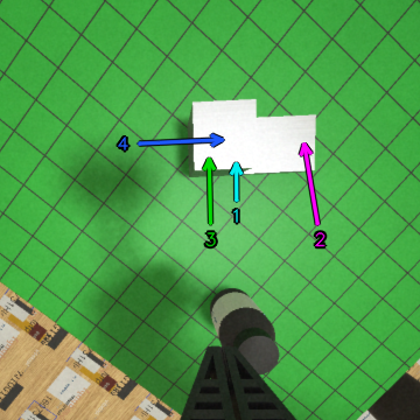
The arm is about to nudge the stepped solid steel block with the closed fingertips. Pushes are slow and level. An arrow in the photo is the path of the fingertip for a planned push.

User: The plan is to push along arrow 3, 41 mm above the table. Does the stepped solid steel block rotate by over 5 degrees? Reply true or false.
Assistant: true

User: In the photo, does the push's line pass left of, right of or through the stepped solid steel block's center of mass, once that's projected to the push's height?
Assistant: Left of it

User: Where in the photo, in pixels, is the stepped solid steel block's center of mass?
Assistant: (234, 144)

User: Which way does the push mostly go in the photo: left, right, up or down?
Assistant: up

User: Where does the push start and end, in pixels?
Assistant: From (210, 223) to (209, 159)
